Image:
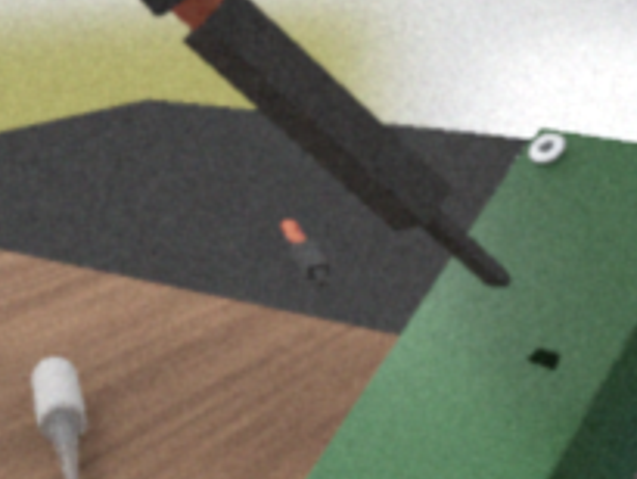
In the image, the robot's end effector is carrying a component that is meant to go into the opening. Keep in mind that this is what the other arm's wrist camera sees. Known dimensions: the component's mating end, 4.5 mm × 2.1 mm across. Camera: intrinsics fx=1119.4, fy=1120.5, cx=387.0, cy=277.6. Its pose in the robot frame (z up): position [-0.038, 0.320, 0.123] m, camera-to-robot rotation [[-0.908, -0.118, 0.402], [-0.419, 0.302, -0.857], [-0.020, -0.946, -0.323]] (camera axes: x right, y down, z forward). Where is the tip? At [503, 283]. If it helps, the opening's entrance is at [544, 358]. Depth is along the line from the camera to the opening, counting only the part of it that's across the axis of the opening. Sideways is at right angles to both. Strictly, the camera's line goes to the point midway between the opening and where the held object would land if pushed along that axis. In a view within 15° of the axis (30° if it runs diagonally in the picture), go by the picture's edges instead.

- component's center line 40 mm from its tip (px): [267, 68]
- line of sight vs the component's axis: 65.6°
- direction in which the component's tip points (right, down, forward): [0.71, 0.62, 0.34]
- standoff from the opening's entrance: 15.5 mm
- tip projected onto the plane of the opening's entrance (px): [547, 350]

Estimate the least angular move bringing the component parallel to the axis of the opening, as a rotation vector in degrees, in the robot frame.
[-6, -18, 15]

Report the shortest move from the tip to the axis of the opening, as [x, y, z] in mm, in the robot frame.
[0.0, 1.0, -0.7]

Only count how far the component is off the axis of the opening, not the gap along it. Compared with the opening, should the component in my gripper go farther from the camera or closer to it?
It should go closer to the camera.

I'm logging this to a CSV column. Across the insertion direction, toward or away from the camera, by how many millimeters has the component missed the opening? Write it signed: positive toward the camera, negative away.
-0.9

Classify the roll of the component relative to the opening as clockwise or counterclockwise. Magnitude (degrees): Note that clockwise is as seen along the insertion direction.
Hard to tell from this view: probably between 21.0° clockwise and 7.0° counterclockwise. A closer look or another angle would help.

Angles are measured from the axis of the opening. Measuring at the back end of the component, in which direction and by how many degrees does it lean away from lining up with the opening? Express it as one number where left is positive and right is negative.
+13.2°

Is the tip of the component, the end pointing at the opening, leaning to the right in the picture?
Yes

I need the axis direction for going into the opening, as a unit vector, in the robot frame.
[-0.21, -0.59, -0.78]

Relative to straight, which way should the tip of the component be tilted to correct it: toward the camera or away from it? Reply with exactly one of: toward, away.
away

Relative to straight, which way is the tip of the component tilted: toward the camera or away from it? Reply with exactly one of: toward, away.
toward
